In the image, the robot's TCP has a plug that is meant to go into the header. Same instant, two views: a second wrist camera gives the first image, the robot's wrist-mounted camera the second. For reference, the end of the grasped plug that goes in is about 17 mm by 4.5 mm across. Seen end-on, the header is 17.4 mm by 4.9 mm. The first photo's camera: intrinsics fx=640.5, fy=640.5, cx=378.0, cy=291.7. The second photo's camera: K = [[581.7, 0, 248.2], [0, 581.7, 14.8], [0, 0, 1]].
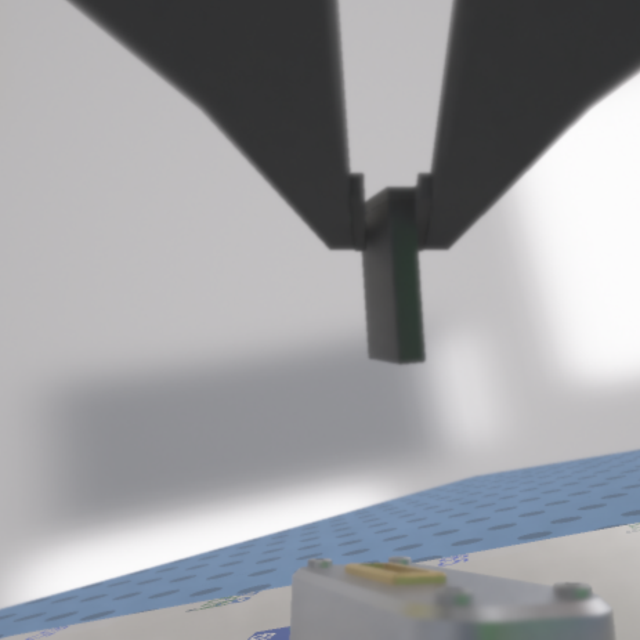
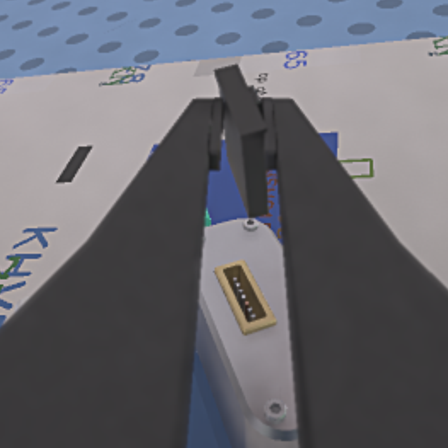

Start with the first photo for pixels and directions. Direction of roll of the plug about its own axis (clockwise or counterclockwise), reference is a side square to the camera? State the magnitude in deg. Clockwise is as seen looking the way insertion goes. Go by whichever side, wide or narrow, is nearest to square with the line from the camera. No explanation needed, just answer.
18° counterclockwise
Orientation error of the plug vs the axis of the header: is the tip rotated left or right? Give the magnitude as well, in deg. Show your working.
Tip at (395, 360)
20 mm back along its center line: (387, 238)
If it were straight, that would be at (394, 247)
The difference has a component of 6.8 px left
At about 5.92 px/mm, that's 6.8 / 5.92 = 1.1 mm
Its back end leans asin(1.1 / 20) = 3° that way, so its tip points right
Answer: 3° right
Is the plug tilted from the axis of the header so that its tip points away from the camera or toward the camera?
away
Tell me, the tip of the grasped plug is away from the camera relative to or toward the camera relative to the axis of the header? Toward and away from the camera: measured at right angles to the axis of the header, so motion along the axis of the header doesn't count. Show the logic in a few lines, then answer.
The first photo: tip at (395, 360), header at (391, 567)
The second photo: tip at (247, 185), header at (243, 291)
Let g be the gap along the axis, d the offset away from the first photo's camera, and s the offset to the right in the first photo
s ≈ 0.8 mm
In the first photo it looks 31.1 mm out along the axis: 1.0 g + 0.07 d = 31.1
In the second photo it looks 21.0 mm out along the axis: 0.71 g + 0.71 d - 0.01 s = 21.0
Solving: g = 31.2 mm, d = -1.6 mm
Answer: toward
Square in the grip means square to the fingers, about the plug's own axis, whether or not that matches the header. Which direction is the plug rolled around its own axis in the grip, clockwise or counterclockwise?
counterclockwise
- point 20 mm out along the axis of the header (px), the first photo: (390, 431)
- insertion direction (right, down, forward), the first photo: [0.00, 0.95, -0.33]
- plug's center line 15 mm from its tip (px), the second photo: (242, 138)
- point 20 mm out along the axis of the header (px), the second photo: (243, 222)
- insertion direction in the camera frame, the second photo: [0.00, 0.94, 0.34]
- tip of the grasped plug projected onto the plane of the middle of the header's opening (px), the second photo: (246, 297)
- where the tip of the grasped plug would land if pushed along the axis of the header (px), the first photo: (397, 568)
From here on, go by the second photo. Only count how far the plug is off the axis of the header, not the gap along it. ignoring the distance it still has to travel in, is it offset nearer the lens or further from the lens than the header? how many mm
nearer the lens, 1.6 mm
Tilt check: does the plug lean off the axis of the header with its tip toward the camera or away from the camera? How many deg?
17° away
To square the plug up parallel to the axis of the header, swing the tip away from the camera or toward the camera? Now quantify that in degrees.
17° toward
